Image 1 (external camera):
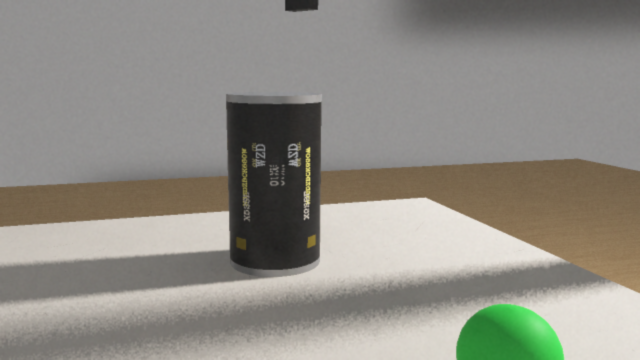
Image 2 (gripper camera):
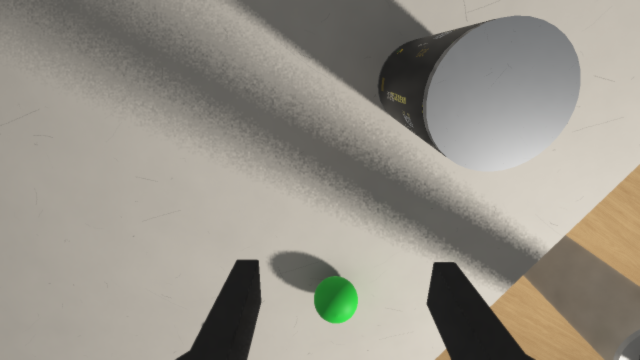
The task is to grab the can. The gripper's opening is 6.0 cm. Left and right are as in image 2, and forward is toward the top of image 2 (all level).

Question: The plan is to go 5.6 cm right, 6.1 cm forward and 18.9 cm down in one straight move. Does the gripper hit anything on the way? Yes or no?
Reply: Yes
